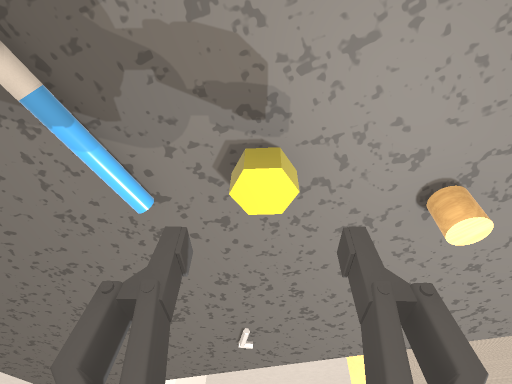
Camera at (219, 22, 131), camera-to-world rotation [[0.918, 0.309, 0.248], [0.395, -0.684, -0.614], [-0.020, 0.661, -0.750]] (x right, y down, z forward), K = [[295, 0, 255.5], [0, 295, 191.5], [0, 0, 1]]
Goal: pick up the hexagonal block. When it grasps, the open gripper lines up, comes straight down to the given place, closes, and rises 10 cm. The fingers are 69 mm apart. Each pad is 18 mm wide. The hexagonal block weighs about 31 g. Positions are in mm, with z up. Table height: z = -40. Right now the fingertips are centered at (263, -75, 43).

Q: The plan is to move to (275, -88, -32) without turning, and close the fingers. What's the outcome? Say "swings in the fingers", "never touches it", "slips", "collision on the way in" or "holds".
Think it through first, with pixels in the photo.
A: Open fingertips: (221, 170) and (321, 169)
Their height above the table: 8 mm
Way in: clear.
The fingers overlap it by 15 mm from their tips.
Width at the pads: 47 mm
Once gripped, the pads press on it head-on.
Weight: about 31 g
Center of mass: (263, 182), 7 mm horizontally from the middle of where it's gripped
The pads can hold that.
Answer: holds

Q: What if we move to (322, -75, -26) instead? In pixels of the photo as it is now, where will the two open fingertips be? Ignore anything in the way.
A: (291, 184) and (392, 183)

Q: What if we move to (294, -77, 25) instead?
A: (250, 231) and (378, 231)
